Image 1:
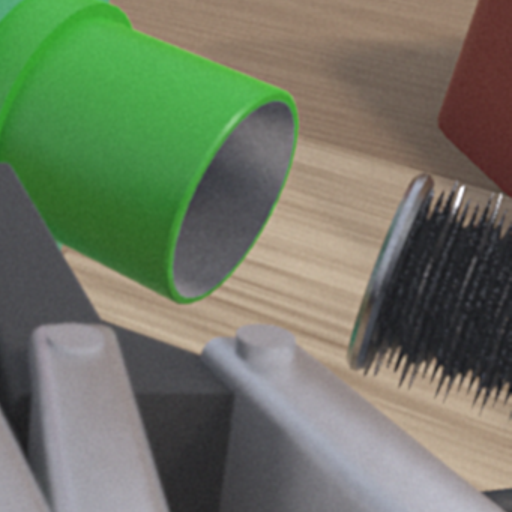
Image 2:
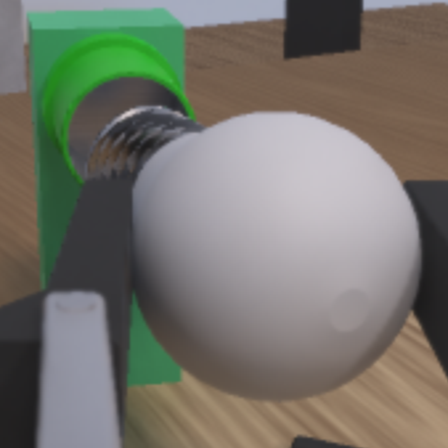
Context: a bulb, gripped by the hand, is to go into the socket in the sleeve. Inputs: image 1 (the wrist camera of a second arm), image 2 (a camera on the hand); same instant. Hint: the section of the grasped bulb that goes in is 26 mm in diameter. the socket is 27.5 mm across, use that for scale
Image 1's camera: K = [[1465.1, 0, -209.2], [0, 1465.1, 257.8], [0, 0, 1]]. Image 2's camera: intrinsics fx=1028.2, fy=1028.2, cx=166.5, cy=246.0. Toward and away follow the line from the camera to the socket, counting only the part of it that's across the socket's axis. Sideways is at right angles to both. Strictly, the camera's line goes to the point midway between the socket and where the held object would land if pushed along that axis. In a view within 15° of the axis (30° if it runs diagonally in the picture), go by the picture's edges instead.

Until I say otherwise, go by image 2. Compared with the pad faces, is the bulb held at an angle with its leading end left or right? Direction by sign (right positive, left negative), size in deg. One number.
-22
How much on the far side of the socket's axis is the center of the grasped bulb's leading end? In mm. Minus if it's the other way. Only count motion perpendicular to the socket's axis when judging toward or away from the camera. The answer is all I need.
+0.2
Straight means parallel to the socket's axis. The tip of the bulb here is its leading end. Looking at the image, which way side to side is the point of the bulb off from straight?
Left
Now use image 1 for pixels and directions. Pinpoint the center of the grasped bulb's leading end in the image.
(381, 270)
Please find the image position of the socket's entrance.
(235, 201)
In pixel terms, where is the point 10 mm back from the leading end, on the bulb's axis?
(468, 298)
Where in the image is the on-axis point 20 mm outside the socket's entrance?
(381, 268)
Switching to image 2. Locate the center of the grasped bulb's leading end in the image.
(144, 166)
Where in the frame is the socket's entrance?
(130, 139)
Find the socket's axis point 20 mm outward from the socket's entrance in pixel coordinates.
(144, 165)
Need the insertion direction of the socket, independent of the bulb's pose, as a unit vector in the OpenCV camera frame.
[-0.17, -0.36, 0.92]
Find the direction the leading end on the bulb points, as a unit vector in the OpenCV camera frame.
[-0.38, -0.32, 0.87]
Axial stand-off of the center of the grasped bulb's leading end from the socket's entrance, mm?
20.0 mm
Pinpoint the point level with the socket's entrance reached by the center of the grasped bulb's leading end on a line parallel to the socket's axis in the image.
(130, 139)
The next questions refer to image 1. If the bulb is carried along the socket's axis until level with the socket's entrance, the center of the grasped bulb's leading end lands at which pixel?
(234, 202)
